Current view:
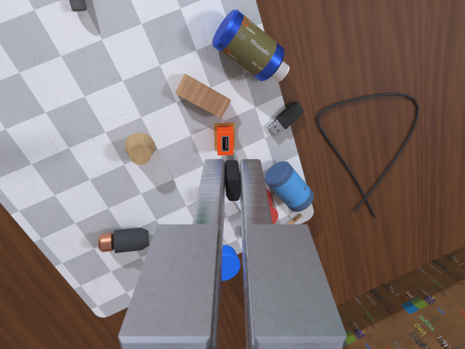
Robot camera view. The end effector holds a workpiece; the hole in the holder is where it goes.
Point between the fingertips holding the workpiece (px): (232, 175)
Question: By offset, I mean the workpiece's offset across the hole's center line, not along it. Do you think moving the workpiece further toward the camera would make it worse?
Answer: Yes
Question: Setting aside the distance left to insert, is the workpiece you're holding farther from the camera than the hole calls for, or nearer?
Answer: Nearer
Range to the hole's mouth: 28.4 cm
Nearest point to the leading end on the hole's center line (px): (230, 187)
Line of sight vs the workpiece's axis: 22°
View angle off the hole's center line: 18°
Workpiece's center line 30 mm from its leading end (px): (233, 185)
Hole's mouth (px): (225, 143)
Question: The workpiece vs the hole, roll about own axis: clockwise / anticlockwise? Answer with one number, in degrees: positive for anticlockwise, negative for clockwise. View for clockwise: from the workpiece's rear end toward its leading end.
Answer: 0
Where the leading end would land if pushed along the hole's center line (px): (224, 126)
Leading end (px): (230, 163)
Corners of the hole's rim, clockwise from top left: (222, 137), (228, 136), (228, 150), (222, 150)
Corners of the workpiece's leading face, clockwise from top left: (226, 154), (233, 154), (233, 172), (226, 172)
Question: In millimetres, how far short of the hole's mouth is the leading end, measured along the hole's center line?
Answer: Unclear from this far: probably 83 to 112 mm. A closer look would help.
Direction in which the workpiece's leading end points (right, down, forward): [-0.06, -0.40, 0.91]
